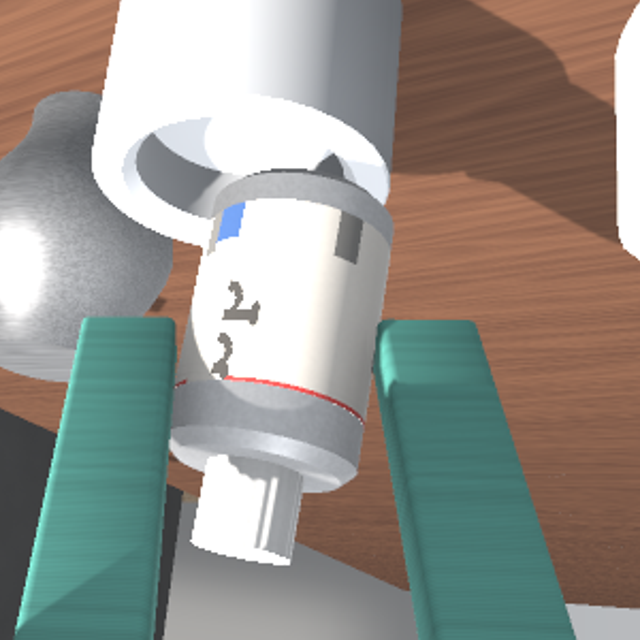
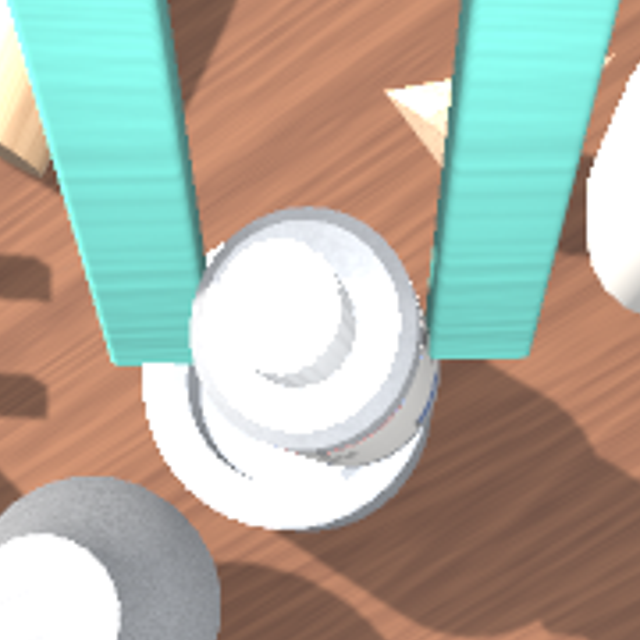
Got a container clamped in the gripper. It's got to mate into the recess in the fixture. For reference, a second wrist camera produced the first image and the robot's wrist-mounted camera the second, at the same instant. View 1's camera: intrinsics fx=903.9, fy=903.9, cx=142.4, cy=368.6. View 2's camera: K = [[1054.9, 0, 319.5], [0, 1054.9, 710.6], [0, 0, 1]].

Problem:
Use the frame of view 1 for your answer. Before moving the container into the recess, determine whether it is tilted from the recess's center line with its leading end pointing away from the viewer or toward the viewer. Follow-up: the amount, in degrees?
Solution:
toward, 0.7°
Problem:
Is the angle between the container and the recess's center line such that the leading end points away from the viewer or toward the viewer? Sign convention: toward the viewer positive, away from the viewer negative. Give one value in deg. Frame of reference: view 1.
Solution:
0.7
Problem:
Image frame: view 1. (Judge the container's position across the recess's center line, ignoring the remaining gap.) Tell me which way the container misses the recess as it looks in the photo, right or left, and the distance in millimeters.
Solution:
Right, 11.0 millimeters
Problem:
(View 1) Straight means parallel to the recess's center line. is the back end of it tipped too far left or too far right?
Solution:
left
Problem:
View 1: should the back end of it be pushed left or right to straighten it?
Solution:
right
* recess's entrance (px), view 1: (236, 186)
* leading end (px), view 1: (304, 209)
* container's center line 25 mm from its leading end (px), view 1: (276, 356)
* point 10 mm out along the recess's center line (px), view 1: (229, 241)
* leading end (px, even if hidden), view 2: (351, 377)
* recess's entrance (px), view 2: (285, 381)
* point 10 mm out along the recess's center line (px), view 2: (276, 371)
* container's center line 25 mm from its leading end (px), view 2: (324, 351)
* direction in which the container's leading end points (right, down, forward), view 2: [0.18, -0.17, 0.97]
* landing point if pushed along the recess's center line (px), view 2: (352, 380)
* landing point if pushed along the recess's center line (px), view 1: (305, 192)
